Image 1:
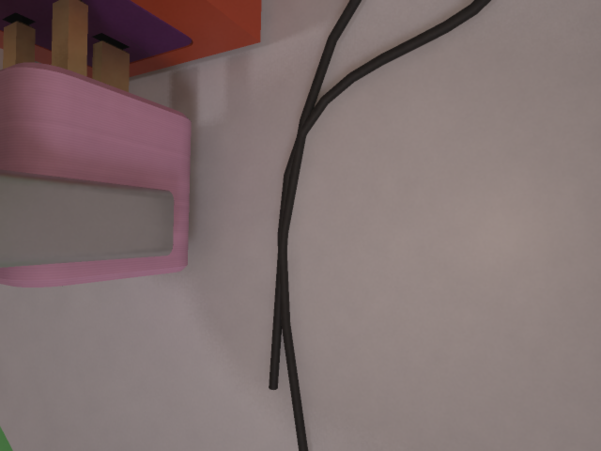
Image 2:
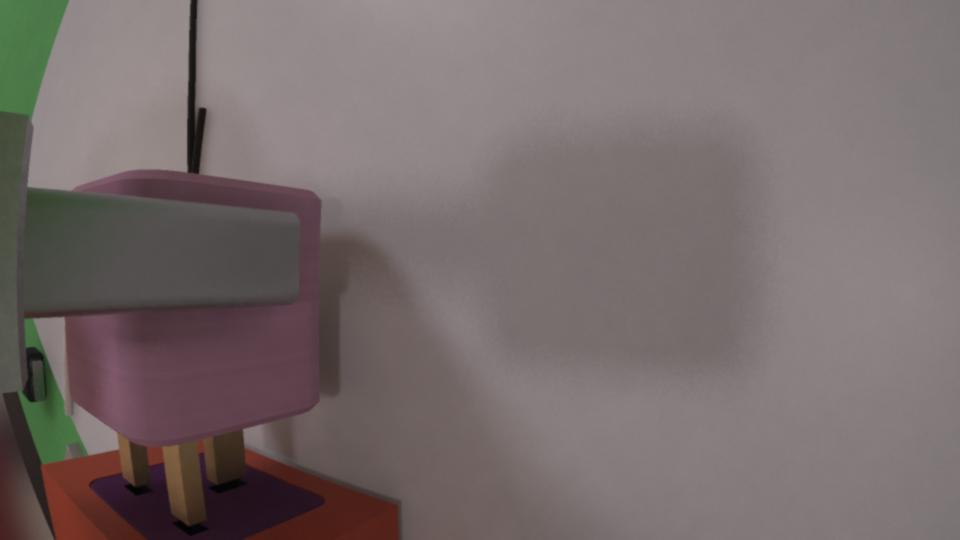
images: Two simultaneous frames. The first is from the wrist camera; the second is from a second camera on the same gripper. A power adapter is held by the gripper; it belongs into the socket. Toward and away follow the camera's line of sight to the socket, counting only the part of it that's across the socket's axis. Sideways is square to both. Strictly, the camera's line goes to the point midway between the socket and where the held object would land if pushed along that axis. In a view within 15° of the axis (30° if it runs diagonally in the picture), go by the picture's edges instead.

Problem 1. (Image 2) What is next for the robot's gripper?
It's lined up and straight, so slide it straight in.
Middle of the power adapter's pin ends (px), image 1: [84, 34]
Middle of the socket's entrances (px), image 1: [83, 28]
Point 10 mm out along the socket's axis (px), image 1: [83, 68]
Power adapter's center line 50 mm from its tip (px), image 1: [80, 230]
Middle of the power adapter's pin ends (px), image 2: [199, 487]
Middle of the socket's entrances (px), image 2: [200, 494]
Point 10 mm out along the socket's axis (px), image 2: [195, 450]
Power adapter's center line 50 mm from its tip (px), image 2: [187, 243]
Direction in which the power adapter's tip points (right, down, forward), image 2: [-0.03, 1.00, 0.01]
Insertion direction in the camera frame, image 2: [-0.03, 1.00, 0.01]
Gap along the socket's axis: 1.5 mm
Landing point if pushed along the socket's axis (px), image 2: [200, 494]
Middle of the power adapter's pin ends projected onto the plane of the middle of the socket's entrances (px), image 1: [84, 28]
